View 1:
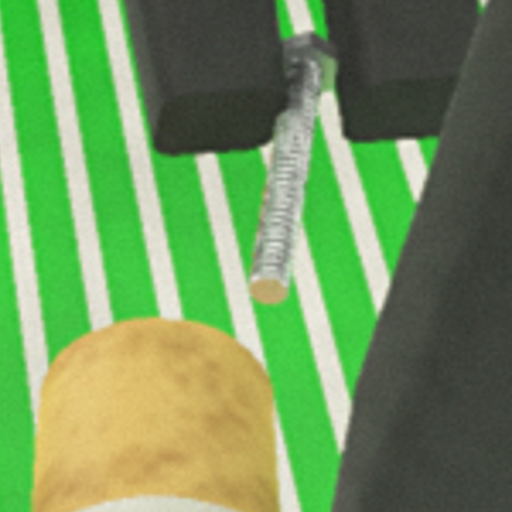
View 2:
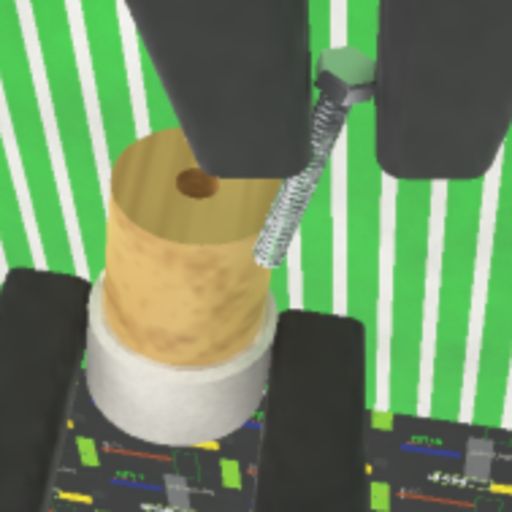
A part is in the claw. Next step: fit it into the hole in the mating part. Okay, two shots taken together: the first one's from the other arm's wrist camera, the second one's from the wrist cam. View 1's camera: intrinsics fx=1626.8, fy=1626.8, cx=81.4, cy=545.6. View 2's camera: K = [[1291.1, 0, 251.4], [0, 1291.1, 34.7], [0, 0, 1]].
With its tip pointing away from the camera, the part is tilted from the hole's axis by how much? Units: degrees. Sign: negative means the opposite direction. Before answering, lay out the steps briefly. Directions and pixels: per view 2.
Tip at (267, 255)
20 mm back along its center line: (332, 107)
If it were straight, that would be at (295, 85)
The difference has a component of 14.5 px toward the camera
At about 7.46 px/mm, that's 14.5 / 7.46 = 1.9 mm
Its back end leans asin(1.9 / 20) = 5° that way, so its tip points away from the camera
So: +5
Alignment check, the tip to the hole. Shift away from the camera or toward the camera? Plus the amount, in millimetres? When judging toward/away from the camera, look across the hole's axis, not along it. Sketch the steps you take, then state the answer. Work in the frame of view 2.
View 2: tip at (267, 255), hole at (197, 183)
View 1: tip at (268, 290), hole at (155, 405)
Let g be the gap along the axis, d the offset away from view 2's camera, and s the offset to the right in view 2
s ≈ 7.6 mm
In view 2 it looks -5.9 mm out along the axis: 0.74 g + 0.67 d - 0.03 s = -5.9
In view 1 it looks 7.8 mm out along the axis: 0.71 g - 0.7 d - 0.01 s = 7.8
Solving: g = 1.3 mm, d = -9.9 mm
So: away, 9.9 mm
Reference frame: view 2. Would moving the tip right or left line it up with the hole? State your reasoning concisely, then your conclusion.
Tip at (267, 255), hole at (197, 183)
Gap along the axis ≈ 1.3 mm
Pushed straight in, it lands at (266, 265)
Its miss has a component of 79.1 px right
Scale that way ≈ 10.45 px/mm
Offset = 79.1 / 10.45 = 7.6 mm
So: left
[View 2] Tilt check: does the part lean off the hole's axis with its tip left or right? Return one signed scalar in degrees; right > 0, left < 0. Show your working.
Tip at (267, 255)
20 mm back along its center line: (332, 107)
If it were straight, that would be at (295, 85)
The difference has a component of 38.4 px right
At about 12.13 px/mm, that's 38.4 / 12.13 = 3.2 mm
Its back end leans asin(3.2 / 20) = 9° that way, so its tip points left
So: -9
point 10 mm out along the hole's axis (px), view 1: (155, 313)
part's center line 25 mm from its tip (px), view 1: (307, 55)
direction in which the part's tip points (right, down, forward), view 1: [-0.18, 0.81, -0.55]
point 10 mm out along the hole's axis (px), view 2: (206, 104)
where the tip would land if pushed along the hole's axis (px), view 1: (269, 303)
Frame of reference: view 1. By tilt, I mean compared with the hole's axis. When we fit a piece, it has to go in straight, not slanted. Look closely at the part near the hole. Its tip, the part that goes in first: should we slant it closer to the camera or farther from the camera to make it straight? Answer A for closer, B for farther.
A
